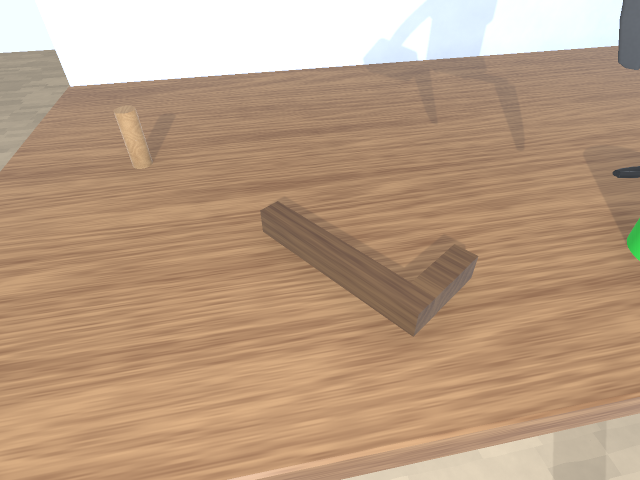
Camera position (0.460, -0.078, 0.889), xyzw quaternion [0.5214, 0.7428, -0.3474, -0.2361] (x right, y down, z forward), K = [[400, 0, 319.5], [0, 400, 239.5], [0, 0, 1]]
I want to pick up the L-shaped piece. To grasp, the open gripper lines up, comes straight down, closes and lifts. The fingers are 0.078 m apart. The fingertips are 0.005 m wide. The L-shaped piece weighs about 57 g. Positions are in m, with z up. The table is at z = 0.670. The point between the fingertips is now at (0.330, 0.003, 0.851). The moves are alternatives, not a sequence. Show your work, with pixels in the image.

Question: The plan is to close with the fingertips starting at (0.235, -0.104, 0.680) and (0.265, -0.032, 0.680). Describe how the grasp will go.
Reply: Open fingertips: (393, 262) and (492, 316)
Their height above the table: 0.010 m
Way in: clear.
The fingers overlap it by 0.013 m from their tips.
Width at the pads: 0.018 m
Once gripped, the pads press on it head-on.
Weight: about 57 g
Center of mass: (363, 264), 0.056 m horizontally from the middle of where it's gripped
The pads can hold that.
Answer: It's held firmly, and lifts cleanly.

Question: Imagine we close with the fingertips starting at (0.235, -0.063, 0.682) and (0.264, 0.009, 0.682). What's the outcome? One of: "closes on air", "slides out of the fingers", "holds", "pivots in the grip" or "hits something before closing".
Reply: Open fingertips: (449, 273) and (563, 331)
Their height above the table: 0.012 m
Way in: a finger hits the L-shaped piece at (449, 259).
Answer: hits something before closing

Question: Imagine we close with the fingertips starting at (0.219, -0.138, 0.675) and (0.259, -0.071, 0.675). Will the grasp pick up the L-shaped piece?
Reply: Open fingertips: (355, 244) and (431, 300)
Their height above the table: 0.005 m
Way in: a finger hits the L-shaped piece at (439, 287).
Answer: No.
